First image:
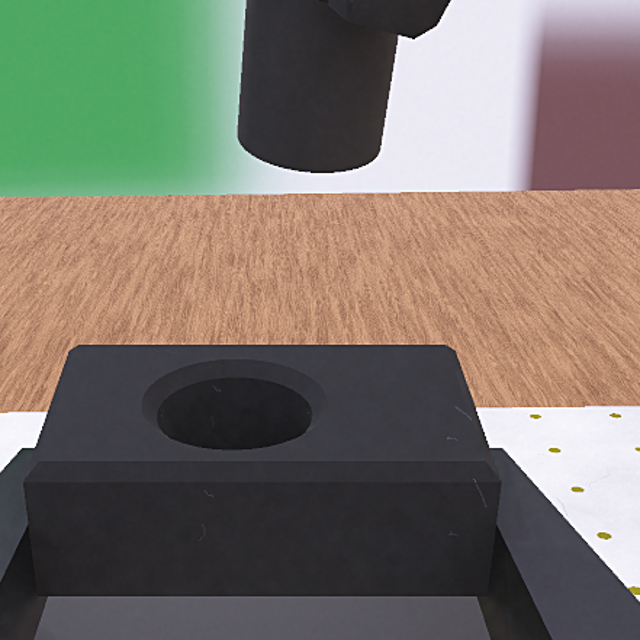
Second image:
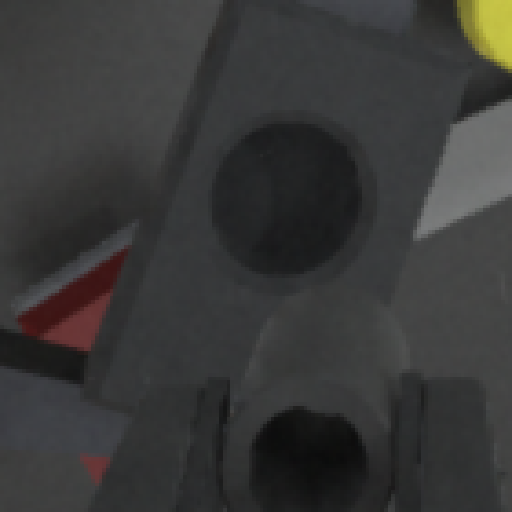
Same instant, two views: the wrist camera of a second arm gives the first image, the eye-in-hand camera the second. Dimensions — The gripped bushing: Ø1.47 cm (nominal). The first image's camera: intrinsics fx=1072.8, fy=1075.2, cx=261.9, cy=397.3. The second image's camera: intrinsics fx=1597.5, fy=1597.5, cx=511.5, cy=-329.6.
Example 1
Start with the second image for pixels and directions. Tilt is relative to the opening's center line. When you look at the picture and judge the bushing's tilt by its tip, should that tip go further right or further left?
The tip should go further left.
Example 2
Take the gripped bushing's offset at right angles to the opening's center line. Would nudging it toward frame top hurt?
No
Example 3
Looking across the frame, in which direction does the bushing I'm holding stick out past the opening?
To the right.
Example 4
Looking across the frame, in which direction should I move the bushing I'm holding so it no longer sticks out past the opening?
To the left.
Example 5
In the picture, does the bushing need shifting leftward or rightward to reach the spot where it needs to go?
It needs shifting leftward.
